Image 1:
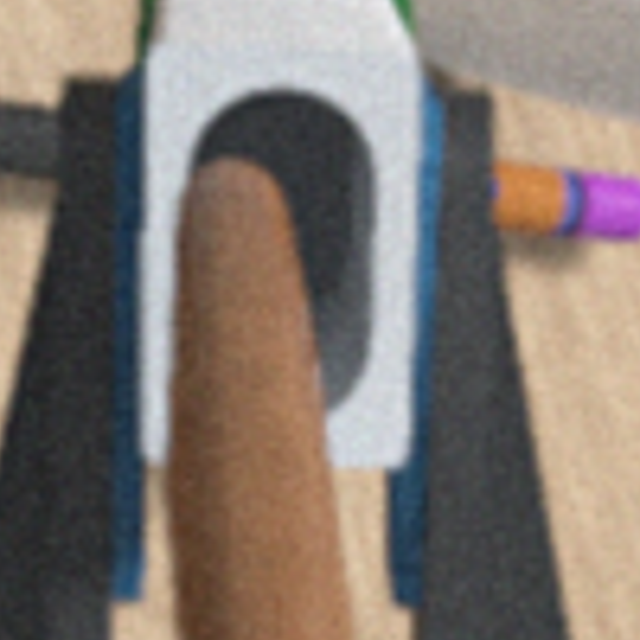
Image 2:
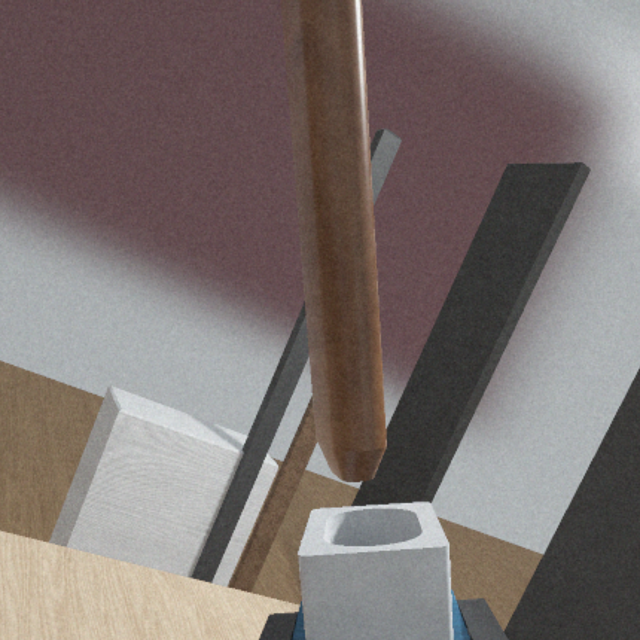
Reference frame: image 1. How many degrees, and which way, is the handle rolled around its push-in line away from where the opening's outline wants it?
13° counterclockwise.
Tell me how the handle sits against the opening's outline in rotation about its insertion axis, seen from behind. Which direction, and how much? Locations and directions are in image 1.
Counterclockwise, 13 degrees
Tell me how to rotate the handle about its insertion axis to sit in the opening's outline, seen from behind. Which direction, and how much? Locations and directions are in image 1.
Clockwise, 13 degrees
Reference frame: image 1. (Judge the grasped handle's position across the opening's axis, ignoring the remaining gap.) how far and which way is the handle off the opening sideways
2.0 mm left
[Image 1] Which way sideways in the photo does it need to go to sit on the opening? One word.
right
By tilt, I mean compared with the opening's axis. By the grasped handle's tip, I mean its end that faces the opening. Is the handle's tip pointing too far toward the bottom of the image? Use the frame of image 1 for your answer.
No
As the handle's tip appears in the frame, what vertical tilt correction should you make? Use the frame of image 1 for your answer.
Tip tilted down
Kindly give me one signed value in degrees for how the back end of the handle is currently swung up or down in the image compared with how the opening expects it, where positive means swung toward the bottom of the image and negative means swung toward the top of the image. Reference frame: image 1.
+2°
